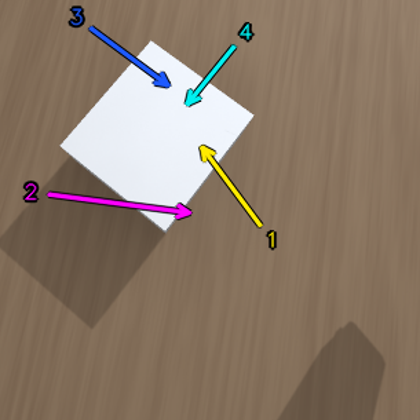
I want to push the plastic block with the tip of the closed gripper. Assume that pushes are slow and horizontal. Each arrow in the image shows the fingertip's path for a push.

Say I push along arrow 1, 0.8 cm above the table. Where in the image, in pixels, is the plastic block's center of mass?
(158, 139)

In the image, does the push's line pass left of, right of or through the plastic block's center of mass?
Right of it

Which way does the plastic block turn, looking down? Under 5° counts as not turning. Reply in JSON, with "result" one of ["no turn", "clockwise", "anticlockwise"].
{"result": "anticlockwise"}
